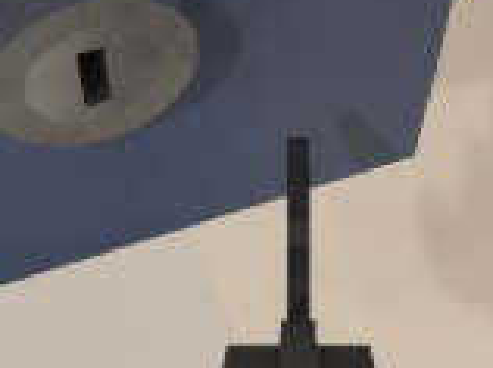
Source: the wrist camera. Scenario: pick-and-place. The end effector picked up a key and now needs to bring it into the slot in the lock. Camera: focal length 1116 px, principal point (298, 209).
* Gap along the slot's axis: 5 mm
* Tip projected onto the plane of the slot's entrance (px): (283, 112)
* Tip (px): (298, 143)
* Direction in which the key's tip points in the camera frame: [0.00, -0.84, 0.54]

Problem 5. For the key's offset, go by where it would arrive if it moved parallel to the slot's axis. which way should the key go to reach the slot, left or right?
left

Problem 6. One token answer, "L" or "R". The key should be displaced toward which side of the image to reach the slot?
L
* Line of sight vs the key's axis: 54.0°

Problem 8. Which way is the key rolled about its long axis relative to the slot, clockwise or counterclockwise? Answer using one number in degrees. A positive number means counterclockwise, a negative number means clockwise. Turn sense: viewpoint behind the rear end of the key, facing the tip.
+2.4
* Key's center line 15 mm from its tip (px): (298, 257)
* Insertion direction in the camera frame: [-0.37, -0.81, 0.46]
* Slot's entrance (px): (94, 77)

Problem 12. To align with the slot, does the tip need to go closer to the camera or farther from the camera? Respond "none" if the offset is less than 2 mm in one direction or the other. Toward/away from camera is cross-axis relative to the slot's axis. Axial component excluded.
Closer

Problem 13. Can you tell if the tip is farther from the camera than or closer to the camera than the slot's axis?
Farther

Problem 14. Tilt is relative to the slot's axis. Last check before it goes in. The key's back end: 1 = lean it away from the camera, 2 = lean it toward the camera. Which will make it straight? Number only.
1

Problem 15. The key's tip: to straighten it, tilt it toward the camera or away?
Toward, by 6.5°.
